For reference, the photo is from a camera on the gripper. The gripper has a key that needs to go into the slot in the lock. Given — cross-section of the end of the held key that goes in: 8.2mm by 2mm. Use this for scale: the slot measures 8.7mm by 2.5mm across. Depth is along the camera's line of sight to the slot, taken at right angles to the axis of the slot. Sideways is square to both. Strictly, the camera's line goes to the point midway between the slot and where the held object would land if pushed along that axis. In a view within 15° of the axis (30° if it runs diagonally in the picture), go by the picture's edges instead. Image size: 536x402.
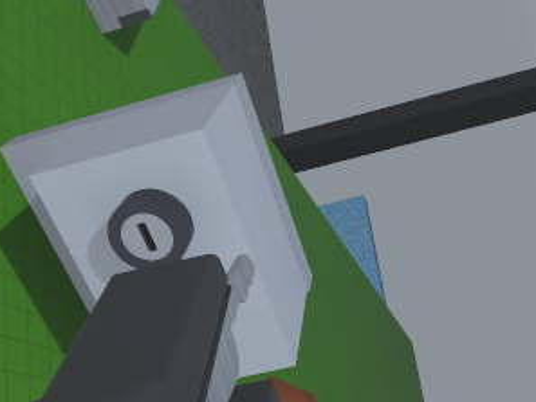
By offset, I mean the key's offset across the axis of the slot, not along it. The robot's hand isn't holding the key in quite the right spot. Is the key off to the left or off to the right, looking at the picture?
It's off to the right.
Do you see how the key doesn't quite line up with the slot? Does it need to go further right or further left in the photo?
It needs to go further left.
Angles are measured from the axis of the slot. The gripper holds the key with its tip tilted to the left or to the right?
The tip is tilted to the right.
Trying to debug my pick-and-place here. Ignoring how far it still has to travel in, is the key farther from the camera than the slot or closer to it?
Closer
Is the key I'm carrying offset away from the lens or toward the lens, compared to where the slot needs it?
It's offset toward the lens.
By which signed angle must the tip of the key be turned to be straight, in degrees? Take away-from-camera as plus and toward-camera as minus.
-5°
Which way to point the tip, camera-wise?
Toward the camera.
